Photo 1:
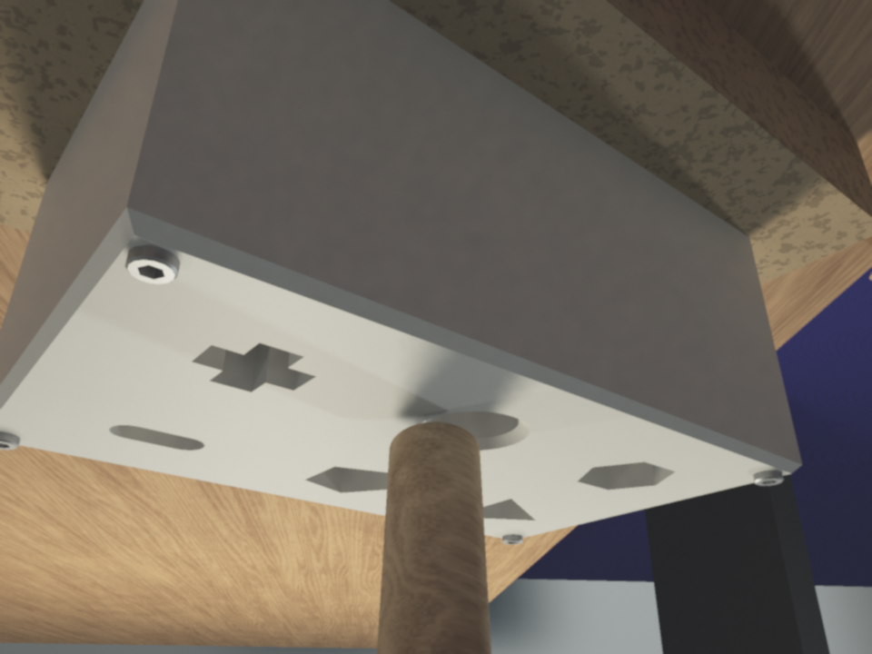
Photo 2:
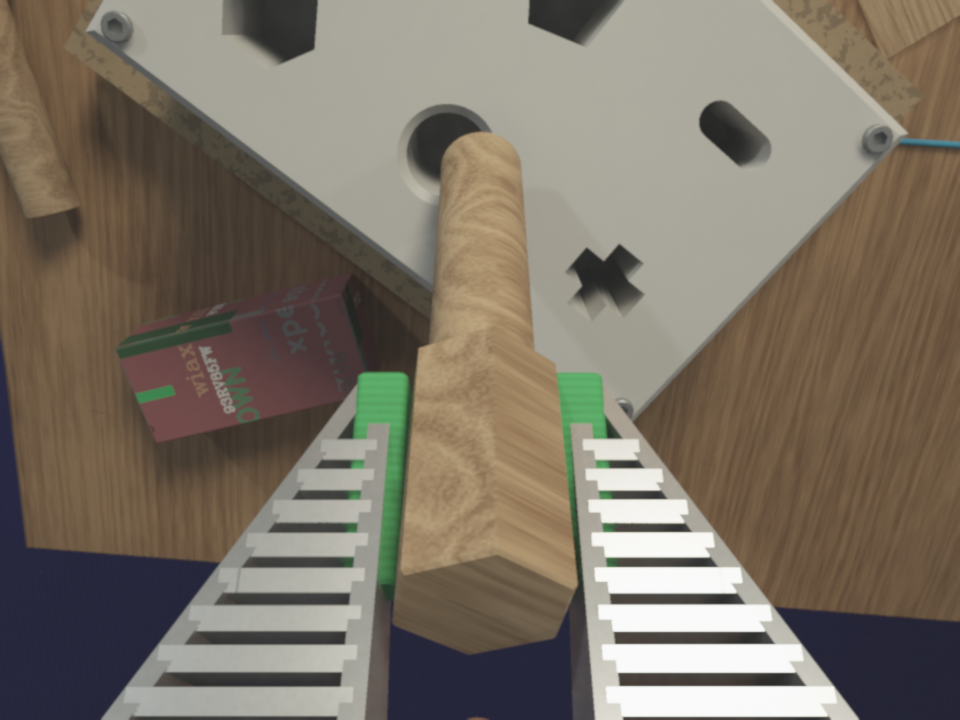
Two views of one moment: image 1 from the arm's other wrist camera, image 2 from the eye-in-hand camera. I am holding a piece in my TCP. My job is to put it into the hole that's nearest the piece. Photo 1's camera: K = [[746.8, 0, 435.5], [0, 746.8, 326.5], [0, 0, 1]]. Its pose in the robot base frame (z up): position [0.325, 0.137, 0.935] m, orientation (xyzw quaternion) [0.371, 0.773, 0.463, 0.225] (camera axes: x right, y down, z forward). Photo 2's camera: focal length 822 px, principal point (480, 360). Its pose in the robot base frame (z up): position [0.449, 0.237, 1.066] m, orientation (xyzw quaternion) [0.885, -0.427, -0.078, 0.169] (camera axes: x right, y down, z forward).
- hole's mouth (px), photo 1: (472, 432)
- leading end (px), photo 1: (434, 452)
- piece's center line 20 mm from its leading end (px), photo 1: (434, 546)
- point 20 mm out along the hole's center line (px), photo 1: (474, 538)
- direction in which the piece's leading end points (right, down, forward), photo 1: [0.00, -0.65, 0.76]
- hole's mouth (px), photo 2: (447, 156)
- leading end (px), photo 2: (481, 169)
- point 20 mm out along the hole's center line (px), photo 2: (444, 170)
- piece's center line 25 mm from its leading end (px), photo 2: (481, 236)
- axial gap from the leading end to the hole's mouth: 4.7 mm
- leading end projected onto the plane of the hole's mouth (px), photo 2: (481, 165)
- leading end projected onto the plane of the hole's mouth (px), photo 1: (434, 428)
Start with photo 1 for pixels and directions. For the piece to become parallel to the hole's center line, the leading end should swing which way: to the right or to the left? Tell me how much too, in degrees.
1 degree right
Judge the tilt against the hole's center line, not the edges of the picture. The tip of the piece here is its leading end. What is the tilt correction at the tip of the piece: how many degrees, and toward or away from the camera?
21° toward the camera
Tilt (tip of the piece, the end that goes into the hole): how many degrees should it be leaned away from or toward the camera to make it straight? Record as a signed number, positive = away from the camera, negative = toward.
-21°
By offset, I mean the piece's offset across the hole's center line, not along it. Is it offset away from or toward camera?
Toward
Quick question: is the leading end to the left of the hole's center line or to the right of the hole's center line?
left
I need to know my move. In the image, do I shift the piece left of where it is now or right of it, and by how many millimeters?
Right of it, 7.2 mm
